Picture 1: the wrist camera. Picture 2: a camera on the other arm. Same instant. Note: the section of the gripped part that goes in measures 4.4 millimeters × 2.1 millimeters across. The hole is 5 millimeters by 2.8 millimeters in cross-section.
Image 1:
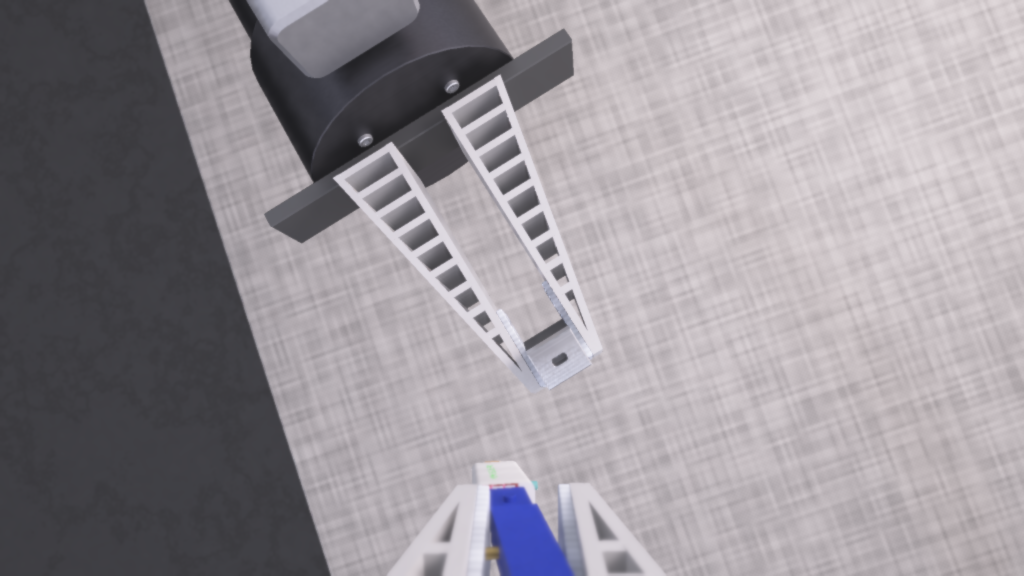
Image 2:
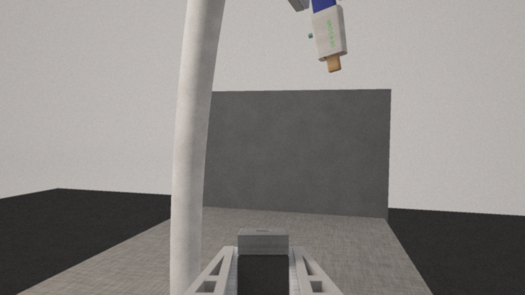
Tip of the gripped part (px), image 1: (492, 465)
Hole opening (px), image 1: (559, 359)
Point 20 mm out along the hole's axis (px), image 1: (567, 373)
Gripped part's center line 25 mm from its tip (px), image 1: (507, 505)
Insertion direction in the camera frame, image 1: [-0.04, -0.07, 1.00]
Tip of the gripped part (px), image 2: (334, 70)
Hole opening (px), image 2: (263, 230)
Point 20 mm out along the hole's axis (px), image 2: (263, 168)
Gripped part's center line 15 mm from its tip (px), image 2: (328, 29)
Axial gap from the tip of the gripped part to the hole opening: 53.6 mm
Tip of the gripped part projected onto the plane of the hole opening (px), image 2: (339, 230)
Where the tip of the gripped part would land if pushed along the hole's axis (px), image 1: (491, 402)
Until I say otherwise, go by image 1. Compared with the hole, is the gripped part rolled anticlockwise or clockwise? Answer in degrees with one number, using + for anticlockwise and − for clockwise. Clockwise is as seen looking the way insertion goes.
-30.7
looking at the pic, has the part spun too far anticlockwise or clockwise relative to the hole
clockwise
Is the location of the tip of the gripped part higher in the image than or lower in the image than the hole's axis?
Lower
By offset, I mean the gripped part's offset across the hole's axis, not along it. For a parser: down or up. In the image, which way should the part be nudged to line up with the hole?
up
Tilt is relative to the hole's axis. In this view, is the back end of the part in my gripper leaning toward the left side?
No
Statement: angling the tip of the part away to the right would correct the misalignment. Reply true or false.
true
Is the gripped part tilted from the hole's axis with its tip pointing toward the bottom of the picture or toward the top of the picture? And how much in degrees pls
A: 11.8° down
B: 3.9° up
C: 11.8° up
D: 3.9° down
D
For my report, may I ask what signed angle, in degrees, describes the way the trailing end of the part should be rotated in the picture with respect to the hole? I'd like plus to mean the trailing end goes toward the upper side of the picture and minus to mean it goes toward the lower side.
-3.9°
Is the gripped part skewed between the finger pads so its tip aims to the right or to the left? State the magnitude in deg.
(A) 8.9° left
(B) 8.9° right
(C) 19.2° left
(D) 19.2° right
A
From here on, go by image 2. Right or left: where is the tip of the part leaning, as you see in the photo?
right
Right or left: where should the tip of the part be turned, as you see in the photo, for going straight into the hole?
left
